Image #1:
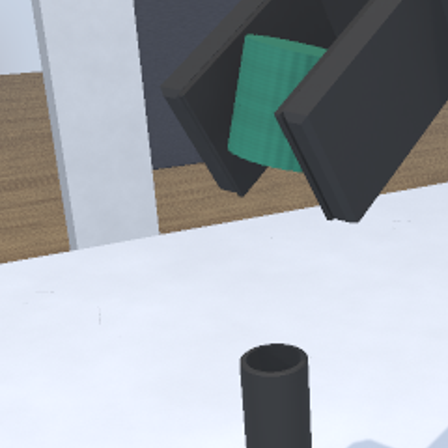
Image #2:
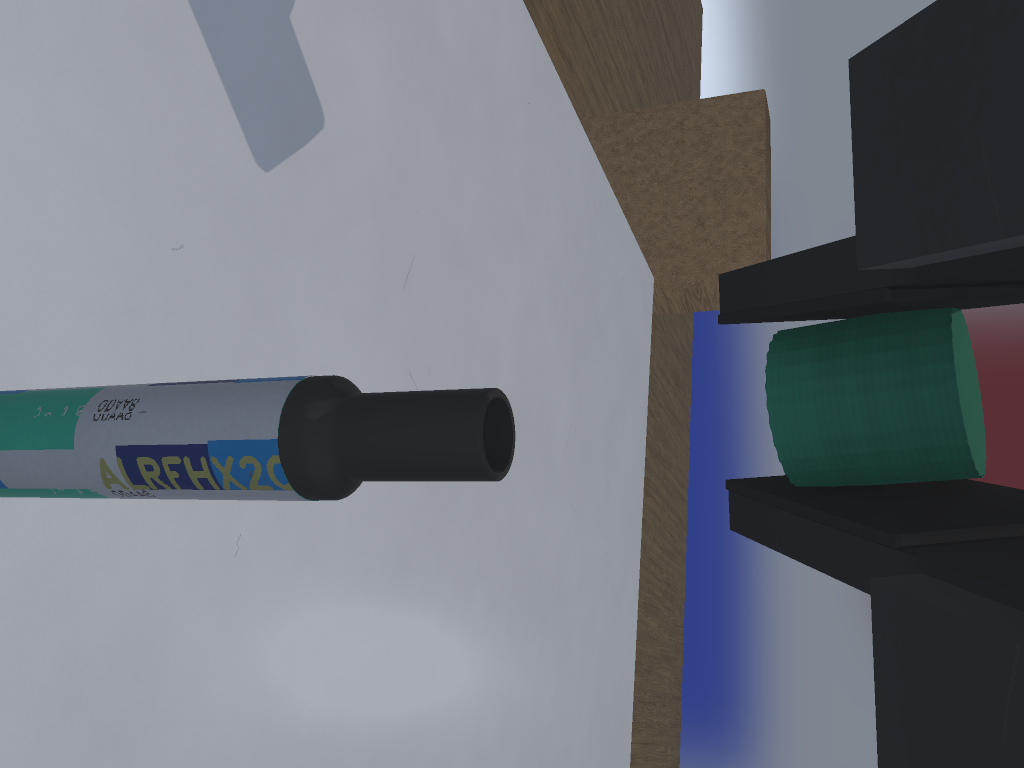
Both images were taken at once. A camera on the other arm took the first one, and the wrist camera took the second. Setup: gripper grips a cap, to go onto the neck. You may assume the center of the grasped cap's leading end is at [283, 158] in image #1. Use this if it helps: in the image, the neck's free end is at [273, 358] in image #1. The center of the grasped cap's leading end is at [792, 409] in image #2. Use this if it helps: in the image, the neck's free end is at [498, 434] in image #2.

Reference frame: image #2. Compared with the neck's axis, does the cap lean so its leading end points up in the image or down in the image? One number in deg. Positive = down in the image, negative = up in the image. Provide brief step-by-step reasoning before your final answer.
Leading end at [792, 409]
10 mm back along its center line: [894, 397]
If it were straight, that would be at [896, 406]
The difference has a component of 9.0 px up in the image
At about 10.07 px/mm, that's 9.0 / 10.07 = 0.9 mm
Its rear end leans asin(0.9 / 10) = 5° that way, so its leading end points down in the image
So: 5
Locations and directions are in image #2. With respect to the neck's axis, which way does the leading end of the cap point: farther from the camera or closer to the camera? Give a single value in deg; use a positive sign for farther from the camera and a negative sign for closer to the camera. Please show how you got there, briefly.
If it were straight, the cap would be seen about 86° from end-on
It's seen about 74° from end-on
Its rear end leans 86 - 74 = 12° closer to the camera, so its leading end points farther from the camera
So: 12
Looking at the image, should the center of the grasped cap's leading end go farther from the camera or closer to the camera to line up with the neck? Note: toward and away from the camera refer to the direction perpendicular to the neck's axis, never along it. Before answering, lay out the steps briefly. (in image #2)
Image #2: leading end at [792, 409], neck at [498, 434]
Image #1: leading end at [283, 158], neck at [273, 358]
Let g be the gap along the axis, d the offset away from image #2's camera, and s the offset downward in image #2
s ≈ -2.1 mm
In image #2 it looks 30.8 mm out along the axis: 0.92 g + 0.39 d = 30.8
In image #1 it looks 3.2 mm across the axis (right is positive): -0.74 d - 0.67 s = 3.2
Solving: g = 34.5 mm, d = -2.4 mm
So: farther
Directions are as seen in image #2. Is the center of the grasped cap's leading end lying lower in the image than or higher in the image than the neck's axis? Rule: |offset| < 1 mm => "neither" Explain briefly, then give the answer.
Leading end at [792, 409], neck at [498, 434]
Gap along the axis ≈ 34.5 mm
Pushed straight on, it lands at [490, 417]
Its miss has a component of 17.3 px up in the image
Scale that way ≈ 8.32 px/mm
Offset = 17.3 / 8.32 = 2.1 mm
So: higher
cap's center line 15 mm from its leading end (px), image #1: [300, 59]
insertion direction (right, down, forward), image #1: [-0.03, 0.90, 0.44]
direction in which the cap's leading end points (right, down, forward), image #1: [-0.23, 0.92, 0.31]
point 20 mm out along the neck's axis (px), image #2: [661, 431]
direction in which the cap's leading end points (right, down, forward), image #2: [-0.82, 0.13, 0.55]
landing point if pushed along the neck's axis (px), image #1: [293, 356]
